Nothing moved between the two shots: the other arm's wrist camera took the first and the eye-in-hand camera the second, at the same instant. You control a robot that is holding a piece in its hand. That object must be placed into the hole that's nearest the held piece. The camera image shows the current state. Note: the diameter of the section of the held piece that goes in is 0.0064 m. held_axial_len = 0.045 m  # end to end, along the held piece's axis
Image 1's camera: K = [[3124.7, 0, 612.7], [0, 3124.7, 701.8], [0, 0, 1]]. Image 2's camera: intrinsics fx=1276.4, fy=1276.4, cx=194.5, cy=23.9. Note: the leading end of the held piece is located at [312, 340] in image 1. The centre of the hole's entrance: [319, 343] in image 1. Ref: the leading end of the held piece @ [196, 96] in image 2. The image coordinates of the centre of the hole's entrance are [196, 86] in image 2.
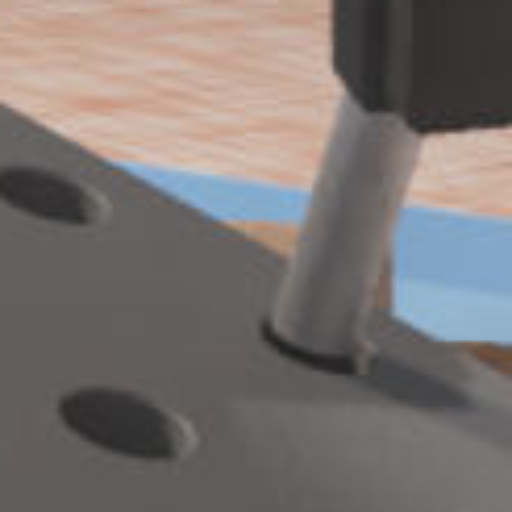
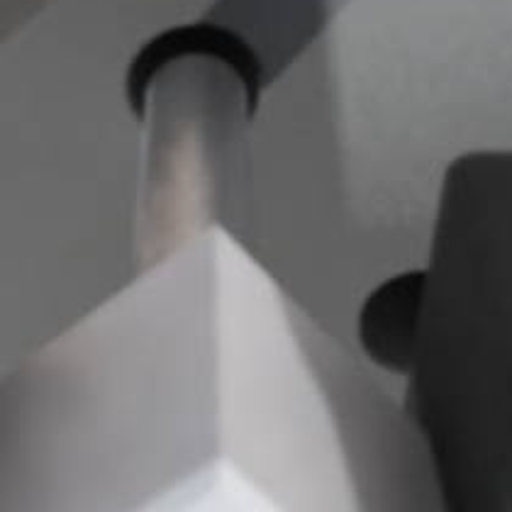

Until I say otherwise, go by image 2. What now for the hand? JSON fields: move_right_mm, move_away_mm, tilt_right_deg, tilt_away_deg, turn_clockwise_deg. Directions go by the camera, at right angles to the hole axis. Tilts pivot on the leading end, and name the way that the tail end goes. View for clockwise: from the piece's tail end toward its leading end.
{"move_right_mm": 0.0, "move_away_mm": -0.6, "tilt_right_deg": 0, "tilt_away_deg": 0, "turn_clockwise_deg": 0}
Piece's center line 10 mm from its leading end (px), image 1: [351, 215]
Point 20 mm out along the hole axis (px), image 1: [401, 88]
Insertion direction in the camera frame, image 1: [-0.33, 0.82, 0.47]
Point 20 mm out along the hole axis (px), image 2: [196, 263]
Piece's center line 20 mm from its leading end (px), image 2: [195, 276]
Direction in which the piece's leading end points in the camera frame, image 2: [0.00, -0.40, 0.92]
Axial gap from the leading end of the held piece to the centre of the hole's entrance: 0.2 mm
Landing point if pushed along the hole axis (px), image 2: [196, 94]
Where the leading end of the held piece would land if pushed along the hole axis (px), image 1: [311, 342]
